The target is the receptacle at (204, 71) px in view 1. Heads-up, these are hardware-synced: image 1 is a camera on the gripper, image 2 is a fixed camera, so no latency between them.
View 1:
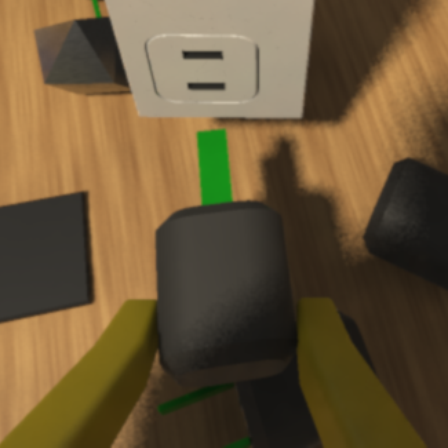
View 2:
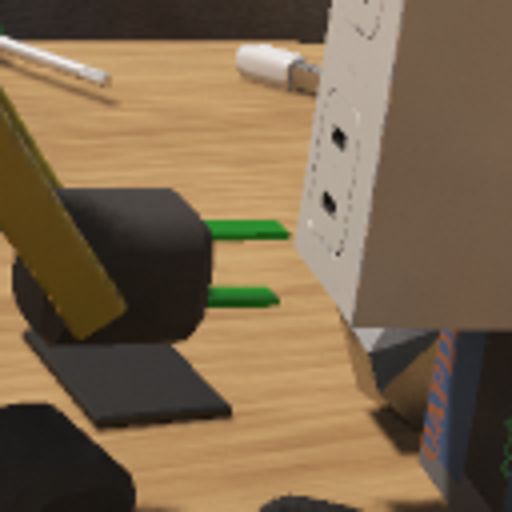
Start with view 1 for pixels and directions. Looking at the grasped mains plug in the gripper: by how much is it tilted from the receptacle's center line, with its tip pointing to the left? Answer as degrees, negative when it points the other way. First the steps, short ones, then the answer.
Tip at (212, 143)
30 mm back along its center line: (224, 280)
If it were straight, that would be at (204, 282)
The difference has a component of 19.3 px to the right
At about 5.07 px/mm, that's 19.3 / 5.07 = 3.8 mm
Its rear end leans asin(3.8 / 30) = 7° that way, so its tip points to the left
=> 7

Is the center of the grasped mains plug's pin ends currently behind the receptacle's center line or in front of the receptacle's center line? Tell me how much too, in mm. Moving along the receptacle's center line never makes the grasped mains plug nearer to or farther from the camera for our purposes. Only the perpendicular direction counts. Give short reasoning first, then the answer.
View 1: tip at (212, 143), receptacle at (204, 71)
View 2: tip at (280, 263), receptacle at (334, 171)
Let g be the gap along the axis, d the offset away from view 1's camera, and s the offset to the right in view 1
s ≈ 2.7 mm
In view 1 it looks 15.8 mm out along the axis: 0.86 g + 0.51 d - 0.01 s = 15.8
In view 2 it looks 17.2 mm across the axis (down is positive): 0.92 d + 0.39 s = 17.2
Solving: g = 8.0 mm, d = 17.6 mm
=> 17.6 mm behind

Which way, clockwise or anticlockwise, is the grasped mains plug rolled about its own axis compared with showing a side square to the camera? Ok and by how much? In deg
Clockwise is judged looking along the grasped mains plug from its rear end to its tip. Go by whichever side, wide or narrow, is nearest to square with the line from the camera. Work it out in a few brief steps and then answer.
Across its tip, its midline runs from (198, 145) to (227, 141)
Square to the camera, that would run from (198, 144) to (227, 141)
So it's rolled about 1° anticlockwise
=> 1° anticlockwise

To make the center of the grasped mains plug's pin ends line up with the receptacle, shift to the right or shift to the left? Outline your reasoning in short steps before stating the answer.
Tip at (212, 143), receptacle at (204, 71)
Gap along the axis ≈ 8.0 mm
Pushed straight in, it lands at (214, 110)
Its miss has a component of 12.5 px to the right
Scale that way ≈ 4.64 px/mm
Offset = 12.5 / 4.64 = 2.7 mm
=> left

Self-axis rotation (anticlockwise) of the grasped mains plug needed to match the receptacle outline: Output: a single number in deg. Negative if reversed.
0
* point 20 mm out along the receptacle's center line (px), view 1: (198, 161)
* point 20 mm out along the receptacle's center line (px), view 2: (229, 165)
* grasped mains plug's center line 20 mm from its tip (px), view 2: (177, 264)
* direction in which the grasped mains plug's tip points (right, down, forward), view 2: [0.90, 0.07, 0.44]
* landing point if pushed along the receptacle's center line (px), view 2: (321, 264)
